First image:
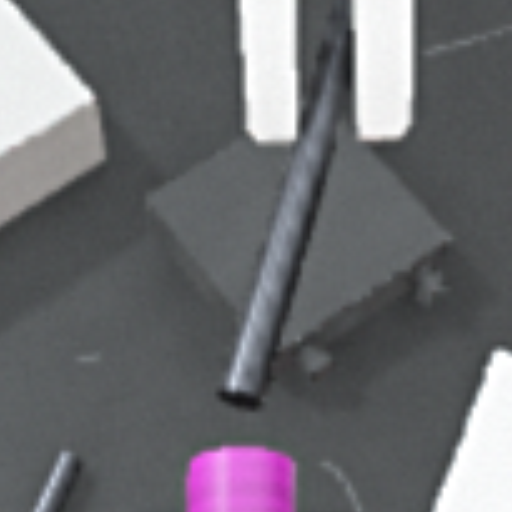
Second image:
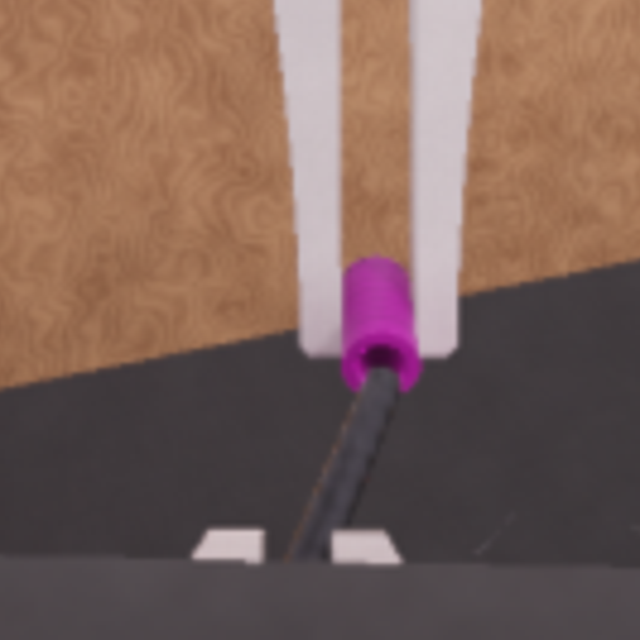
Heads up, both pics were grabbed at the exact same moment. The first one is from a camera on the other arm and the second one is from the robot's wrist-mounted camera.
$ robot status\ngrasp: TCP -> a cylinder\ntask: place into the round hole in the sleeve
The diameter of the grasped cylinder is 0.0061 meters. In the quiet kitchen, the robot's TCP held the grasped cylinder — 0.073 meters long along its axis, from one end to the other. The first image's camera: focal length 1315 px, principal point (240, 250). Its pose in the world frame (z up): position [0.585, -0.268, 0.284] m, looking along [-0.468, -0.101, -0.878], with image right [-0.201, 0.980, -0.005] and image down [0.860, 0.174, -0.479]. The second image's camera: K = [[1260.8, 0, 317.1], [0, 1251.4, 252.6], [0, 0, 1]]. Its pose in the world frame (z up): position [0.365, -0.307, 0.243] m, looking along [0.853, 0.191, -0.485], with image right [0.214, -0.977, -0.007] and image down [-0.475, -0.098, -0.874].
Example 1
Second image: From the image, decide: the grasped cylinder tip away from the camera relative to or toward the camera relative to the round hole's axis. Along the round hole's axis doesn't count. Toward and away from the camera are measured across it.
Toward

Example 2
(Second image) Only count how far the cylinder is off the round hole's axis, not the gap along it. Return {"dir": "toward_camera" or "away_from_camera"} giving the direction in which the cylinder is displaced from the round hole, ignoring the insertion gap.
{"dir": "toward_camera"}

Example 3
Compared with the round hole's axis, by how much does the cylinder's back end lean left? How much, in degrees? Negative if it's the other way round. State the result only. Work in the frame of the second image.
16

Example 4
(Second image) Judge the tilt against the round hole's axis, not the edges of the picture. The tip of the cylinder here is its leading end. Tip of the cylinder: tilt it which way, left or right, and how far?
16° to the left

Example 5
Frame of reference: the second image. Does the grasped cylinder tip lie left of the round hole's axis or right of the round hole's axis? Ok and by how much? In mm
Right, 0.2 mm

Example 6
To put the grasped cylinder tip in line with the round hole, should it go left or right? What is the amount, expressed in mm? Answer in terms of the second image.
Left, 0.2 mm
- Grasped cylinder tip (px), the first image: (240, 399)
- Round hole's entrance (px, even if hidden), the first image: (241, 466)
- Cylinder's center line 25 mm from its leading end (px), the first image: (288, 231)
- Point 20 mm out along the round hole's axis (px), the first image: (239, 319)
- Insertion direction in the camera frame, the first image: [0.01, 0.88, -0.47]
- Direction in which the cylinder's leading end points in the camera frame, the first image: [-0.26, 0.85, -0.46]
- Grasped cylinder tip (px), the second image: (383, 384)
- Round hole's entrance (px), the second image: (381, 366)
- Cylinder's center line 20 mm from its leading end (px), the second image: (351, 462)
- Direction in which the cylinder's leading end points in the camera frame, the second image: [0.27, -0.47, 0.84]
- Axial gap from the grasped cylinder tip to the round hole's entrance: 8.0 mm
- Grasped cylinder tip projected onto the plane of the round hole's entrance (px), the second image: (381, 355)
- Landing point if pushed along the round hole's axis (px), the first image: (240, 460)
